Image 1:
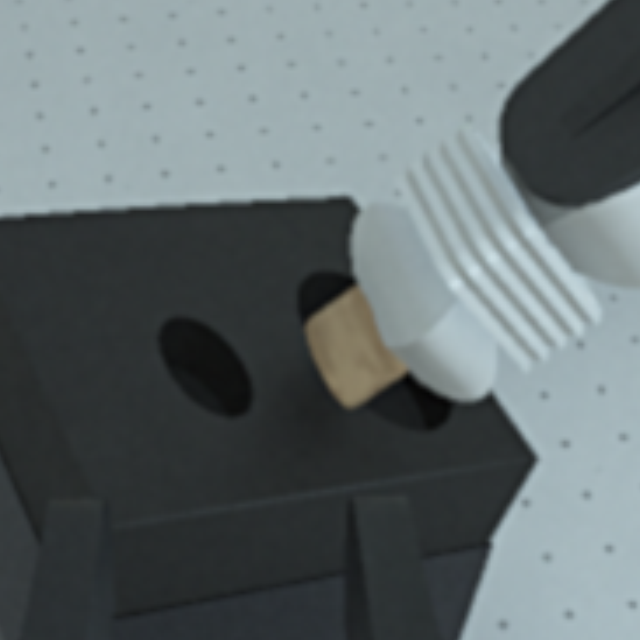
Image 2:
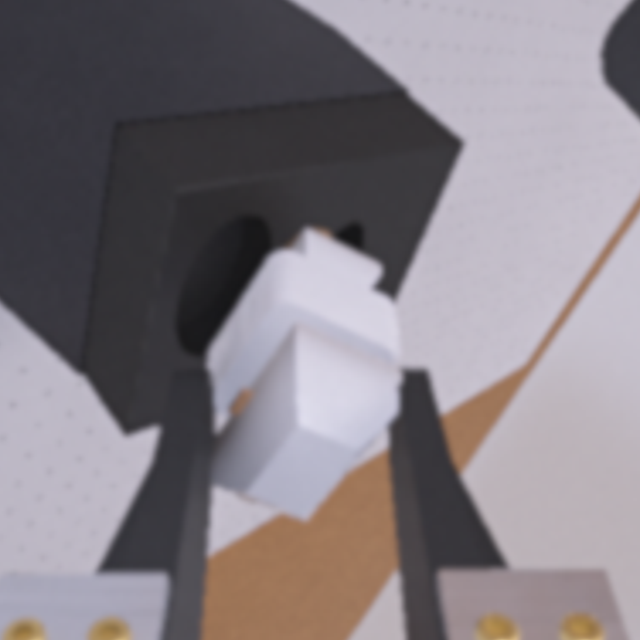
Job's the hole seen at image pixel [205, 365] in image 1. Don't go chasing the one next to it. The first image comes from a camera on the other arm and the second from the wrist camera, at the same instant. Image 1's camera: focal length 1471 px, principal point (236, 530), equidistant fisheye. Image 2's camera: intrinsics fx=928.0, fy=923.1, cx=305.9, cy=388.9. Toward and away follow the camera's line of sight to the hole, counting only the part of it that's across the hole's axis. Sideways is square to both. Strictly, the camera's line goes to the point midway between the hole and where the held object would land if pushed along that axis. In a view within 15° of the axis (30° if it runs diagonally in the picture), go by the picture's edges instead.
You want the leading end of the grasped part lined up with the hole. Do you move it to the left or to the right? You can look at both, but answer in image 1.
Left
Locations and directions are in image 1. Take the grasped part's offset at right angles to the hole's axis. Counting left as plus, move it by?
15 mm
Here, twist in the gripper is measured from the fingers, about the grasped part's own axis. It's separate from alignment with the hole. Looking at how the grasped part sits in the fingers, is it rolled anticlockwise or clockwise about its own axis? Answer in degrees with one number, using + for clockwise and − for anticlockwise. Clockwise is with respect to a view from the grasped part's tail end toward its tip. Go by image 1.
30.4
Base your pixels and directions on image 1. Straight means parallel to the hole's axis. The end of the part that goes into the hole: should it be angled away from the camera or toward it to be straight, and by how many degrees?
Away from the camera, 21.2°
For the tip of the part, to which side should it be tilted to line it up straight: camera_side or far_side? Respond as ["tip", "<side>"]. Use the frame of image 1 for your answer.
["tip", "far_side"]
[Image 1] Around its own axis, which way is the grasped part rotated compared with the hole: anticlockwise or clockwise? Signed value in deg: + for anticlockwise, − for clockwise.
-16.7
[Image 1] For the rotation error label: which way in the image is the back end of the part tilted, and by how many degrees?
Right, 31.5°
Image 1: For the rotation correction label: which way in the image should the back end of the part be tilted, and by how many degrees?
Left, 31.5°
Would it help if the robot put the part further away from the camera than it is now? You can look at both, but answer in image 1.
No
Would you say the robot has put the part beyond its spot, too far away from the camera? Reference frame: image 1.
Yes
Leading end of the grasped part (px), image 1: (328, 364)
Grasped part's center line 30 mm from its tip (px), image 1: (509, 236)
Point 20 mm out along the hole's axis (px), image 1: (245, 251)
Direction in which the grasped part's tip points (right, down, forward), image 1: [-0.77, 0.53, 0.34]
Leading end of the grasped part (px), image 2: (299, 264)
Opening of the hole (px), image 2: (338, 262)
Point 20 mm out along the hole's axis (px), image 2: (400, 327)
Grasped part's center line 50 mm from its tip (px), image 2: (301, 450)
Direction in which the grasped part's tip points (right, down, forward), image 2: [-0.01, -0.63, 0.77]
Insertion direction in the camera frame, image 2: [-0.57, -0.68, 0.46]
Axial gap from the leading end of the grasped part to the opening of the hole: 4 mm
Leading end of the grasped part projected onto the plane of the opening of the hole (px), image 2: (287, 250)
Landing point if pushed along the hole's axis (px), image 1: (319, 386)
